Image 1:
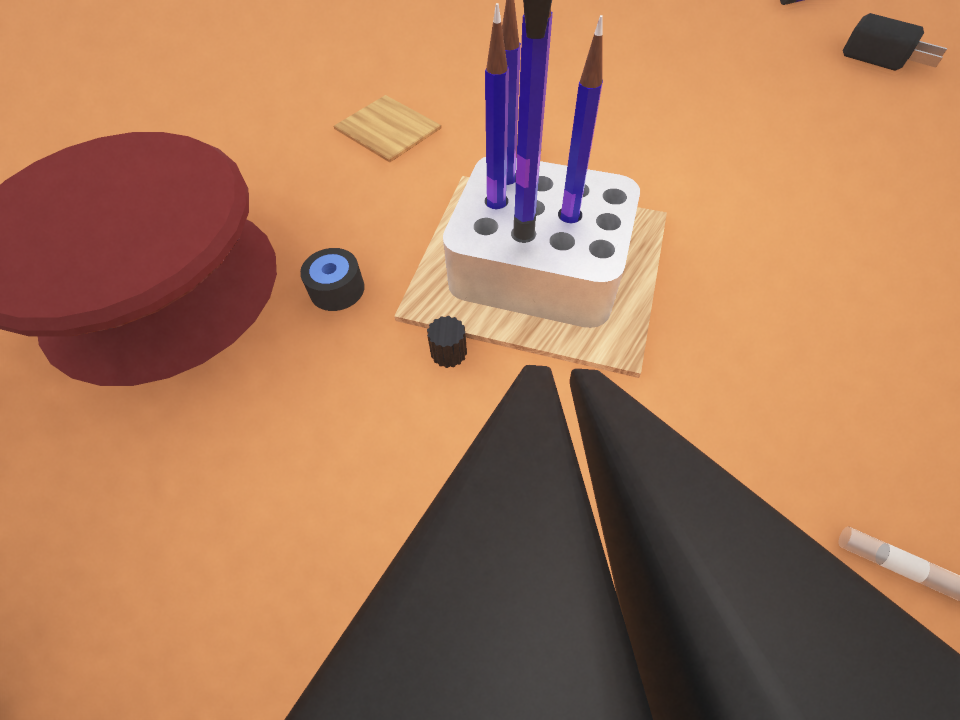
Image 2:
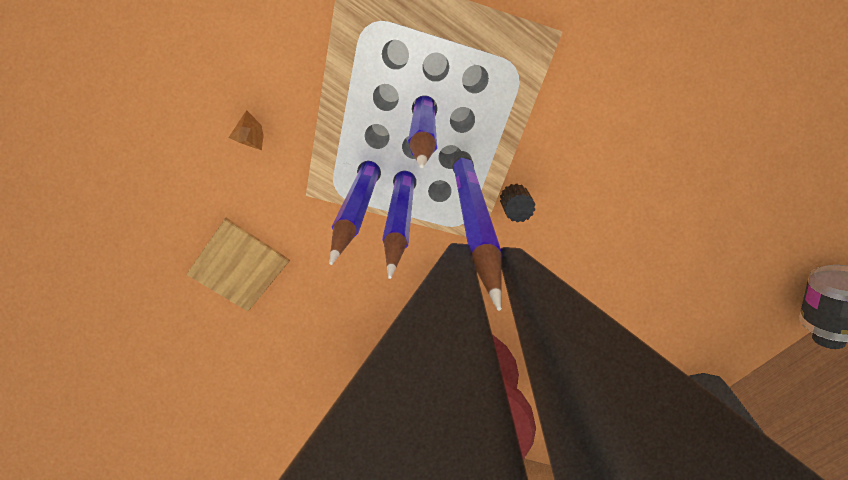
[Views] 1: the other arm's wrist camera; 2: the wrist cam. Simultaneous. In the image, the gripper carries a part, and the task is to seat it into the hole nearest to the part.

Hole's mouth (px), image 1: (523, 233)
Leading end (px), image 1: (523, 233)
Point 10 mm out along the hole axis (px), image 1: (524, 216)
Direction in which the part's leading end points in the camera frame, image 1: [0.02, 0.54, 0.84]
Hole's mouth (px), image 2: (450, 157)
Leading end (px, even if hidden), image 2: (461, 160)
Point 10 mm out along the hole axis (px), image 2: (451, 163)
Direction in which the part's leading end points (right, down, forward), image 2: [0.01, -0.47, 0.88]
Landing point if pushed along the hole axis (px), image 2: (460, 157)
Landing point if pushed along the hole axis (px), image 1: (523, 241)
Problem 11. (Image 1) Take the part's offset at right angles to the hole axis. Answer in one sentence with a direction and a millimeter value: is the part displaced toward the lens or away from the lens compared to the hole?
It is displaced 4.7 mm toward the lens.
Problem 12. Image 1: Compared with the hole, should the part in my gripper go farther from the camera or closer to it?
It should go farther from the camera.
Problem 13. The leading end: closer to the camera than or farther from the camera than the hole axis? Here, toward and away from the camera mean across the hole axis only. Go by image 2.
Farther
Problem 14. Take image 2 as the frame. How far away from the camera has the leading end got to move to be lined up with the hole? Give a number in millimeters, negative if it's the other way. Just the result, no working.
-1.3
